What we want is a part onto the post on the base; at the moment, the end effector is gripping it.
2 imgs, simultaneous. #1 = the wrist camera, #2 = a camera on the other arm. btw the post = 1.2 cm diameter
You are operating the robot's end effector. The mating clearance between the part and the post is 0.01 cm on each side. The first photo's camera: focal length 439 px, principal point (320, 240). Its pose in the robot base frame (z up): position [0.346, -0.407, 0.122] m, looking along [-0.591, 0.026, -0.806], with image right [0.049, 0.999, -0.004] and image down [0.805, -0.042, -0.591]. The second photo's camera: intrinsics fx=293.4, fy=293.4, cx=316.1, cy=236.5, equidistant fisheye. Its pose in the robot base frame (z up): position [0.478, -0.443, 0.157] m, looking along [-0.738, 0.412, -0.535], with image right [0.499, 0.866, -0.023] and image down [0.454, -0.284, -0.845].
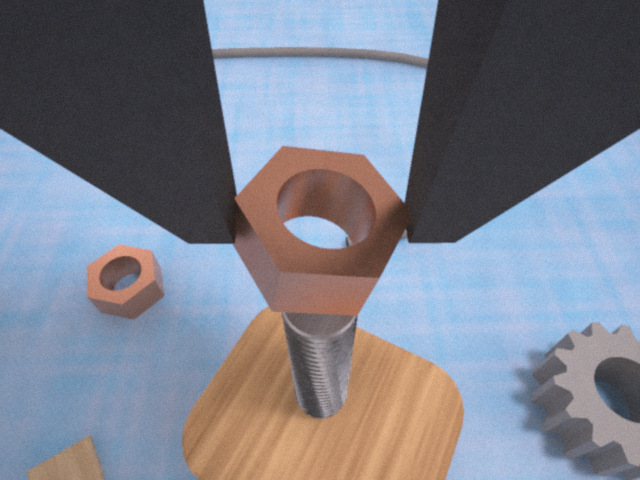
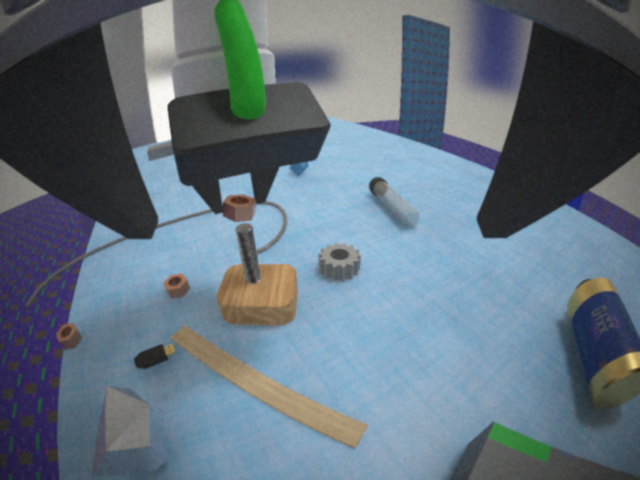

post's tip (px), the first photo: (320, 301)
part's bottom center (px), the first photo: (313, 251)
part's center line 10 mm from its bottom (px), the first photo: (326, 207)
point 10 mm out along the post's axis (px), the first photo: (319, 264)
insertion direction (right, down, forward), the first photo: [0.00, 0.59, 0.81]
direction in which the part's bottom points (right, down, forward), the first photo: [-0.18, 0.56, 0.81]
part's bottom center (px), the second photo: (239, 214)
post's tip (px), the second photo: (243, 227)
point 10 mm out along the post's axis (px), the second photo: (241, 213)
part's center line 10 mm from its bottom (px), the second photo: (239, 200)
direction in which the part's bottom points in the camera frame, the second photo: [-0.16, 0.87, 0.48]
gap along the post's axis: 7.4 mm
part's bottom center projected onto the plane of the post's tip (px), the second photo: (240, 224)
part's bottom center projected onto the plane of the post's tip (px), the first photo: (313, 278)
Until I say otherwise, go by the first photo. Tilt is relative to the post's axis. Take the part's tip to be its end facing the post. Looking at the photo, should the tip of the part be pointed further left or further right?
It should be pointed further right.
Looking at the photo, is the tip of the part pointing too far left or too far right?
It's pointing too far left.
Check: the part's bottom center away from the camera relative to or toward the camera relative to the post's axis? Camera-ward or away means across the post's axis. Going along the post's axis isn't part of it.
away
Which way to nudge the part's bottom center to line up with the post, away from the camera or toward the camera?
toward
